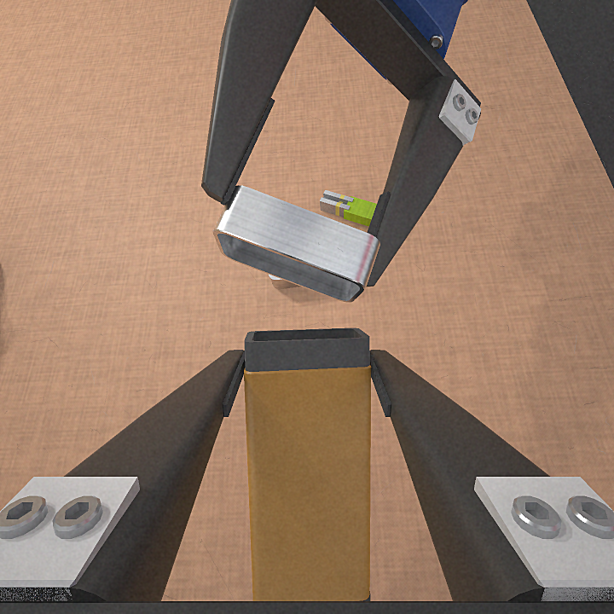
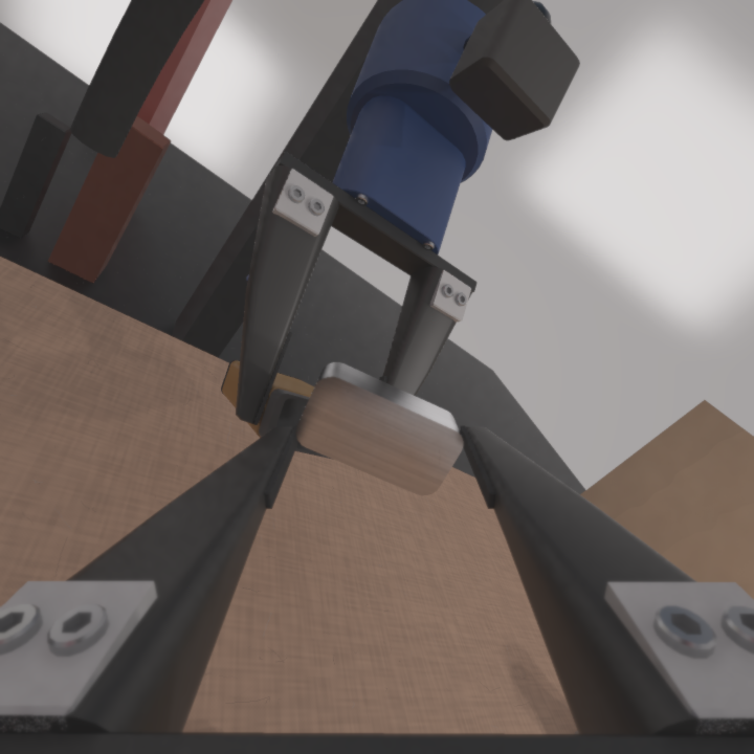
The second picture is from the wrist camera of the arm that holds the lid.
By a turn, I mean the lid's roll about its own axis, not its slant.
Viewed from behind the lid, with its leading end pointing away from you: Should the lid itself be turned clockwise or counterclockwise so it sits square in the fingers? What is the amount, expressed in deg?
counterclockwise, 26°

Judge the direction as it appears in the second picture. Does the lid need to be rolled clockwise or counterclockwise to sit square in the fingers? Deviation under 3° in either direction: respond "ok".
counterclockwise

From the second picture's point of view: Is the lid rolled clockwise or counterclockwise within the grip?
clockwise
